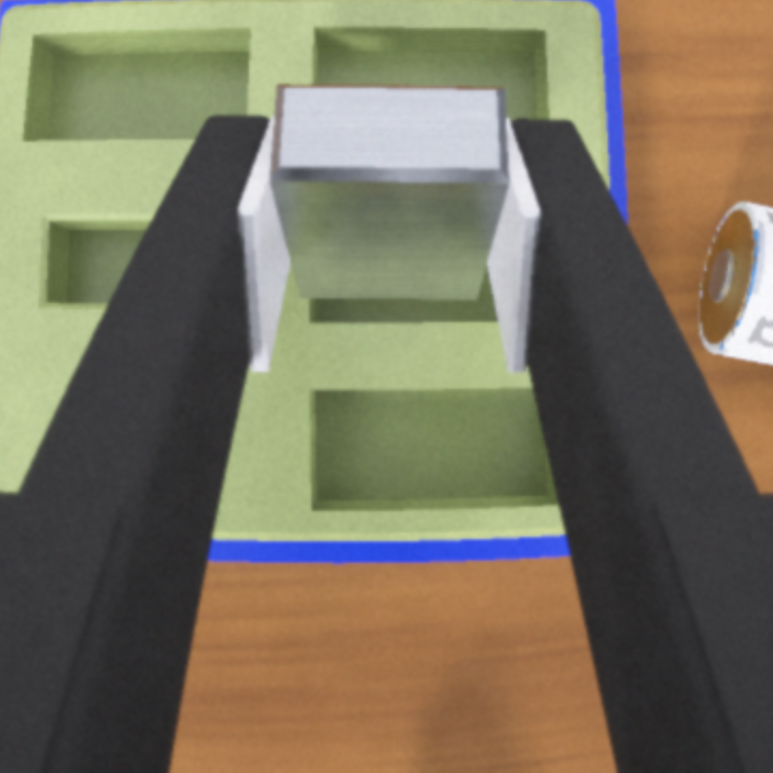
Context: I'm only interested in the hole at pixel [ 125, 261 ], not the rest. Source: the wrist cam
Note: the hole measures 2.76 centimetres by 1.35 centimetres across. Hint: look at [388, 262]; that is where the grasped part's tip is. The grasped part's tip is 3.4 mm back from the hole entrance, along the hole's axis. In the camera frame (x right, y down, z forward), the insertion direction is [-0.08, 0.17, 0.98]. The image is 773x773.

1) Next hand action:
Tilt the grasped part's back end 14° down in the image, pivoting on its tip. Move the grasped part 42.1 mm left. Then push it straight in.
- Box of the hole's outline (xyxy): [44, 219, 210, 305]
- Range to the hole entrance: 15.2 cm
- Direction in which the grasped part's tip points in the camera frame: [-0.07, 0.41, 0.91]
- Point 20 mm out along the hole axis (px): [87, 245]
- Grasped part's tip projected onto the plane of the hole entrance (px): [388, 265]
